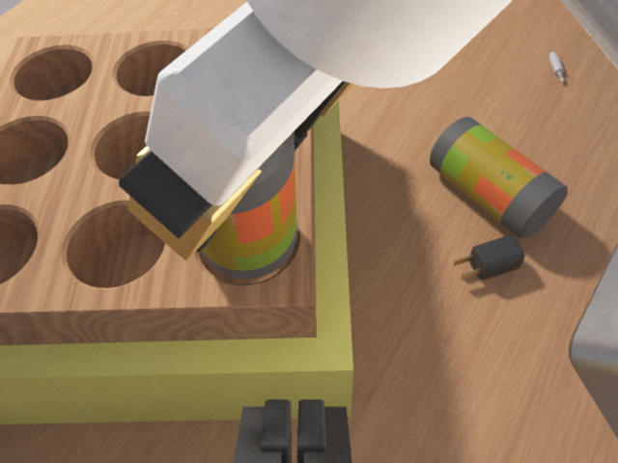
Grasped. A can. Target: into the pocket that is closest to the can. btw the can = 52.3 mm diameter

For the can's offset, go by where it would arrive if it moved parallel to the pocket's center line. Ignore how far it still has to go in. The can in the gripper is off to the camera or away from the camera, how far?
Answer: To the camera, 1.9 mm.
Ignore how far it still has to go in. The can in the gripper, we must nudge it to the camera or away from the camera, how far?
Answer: Away from the camera, 1.9 mm.
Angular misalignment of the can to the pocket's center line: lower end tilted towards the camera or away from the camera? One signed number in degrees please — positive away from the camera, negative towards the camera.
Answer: 11
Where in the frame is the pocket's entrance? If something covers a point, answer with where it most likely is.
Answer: (246, 238)
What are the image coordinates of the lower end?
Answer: (247, 233)
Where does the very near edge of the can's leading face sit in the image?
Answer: (258, 274)
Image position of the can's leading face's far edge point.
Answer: (237, 194)
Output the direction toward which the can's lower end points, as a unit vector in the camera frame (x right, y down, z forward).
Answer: [-0.01, 0.39, 0.92]
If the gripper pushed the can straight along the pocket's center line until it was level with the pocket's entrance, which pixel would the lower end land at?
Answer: (249, 240)
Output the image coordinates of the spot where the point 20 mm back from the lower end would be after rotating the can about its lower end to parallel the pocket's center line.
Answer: (242, 211)
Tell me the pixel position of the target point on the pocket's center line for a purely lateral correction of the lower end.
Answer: (244, 231)
